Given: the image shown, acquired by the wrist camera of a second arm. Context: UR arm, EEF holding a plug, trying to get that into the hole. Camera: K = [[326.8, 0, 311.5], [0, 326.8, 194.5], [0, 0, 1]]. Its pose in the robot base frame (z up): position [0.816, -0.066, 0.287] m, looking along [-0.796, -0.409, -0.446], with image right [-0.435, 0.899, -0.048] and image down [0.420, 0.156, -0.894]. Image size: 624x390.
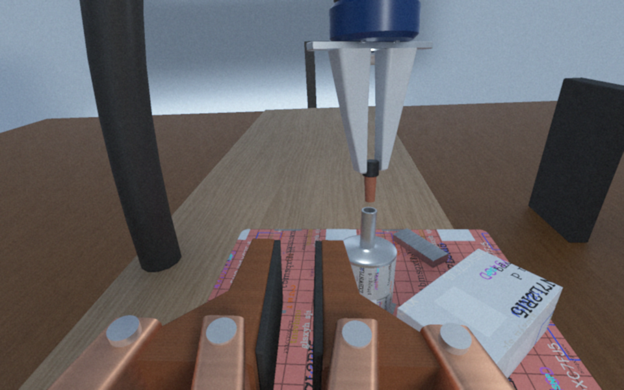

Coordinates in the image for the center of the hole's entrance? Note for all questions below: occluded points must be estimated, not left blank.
(369, 210)
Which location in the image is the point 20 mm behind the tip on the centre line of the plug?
(370, 181)
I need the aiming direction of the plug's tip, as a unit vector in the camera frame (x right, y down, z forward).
[0.03, 0.96, 0.28]
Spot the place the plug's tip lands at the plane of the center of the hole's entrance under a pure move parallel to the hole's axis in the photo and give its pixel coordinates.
(369, 209)
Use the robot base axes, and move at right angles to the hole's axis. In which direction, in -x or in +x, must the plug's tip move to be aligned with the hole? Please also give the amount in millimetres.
1.4 mm +x
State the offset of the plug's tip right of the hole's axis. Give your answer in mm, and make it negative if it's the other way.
0.0
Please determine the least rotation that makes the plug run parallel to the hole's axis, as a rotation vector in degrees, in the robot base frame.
[-3, 5, 0]
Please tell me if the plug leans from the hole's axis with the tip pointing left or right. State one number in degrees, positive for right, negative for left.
2
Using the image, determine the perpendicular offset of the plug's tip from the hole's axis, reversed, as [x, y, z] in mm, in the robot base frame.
[1.4, 0.3, 0.1]
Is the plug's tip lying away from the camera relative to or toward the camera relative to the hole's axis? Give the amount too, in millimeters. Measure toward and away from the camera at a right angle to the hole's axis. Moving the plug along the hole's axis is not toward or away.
Unclear from this view: somewhere between 5.0 mm toward and 6.0 mm away. I'd look again from closer, or from another side.
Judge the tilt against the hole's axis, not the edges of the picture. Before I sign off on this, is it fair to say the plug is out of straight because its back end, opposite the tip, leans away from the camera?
Yes
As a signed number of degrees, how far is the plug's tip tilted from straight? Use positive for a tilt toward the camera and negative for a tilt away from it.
+6°
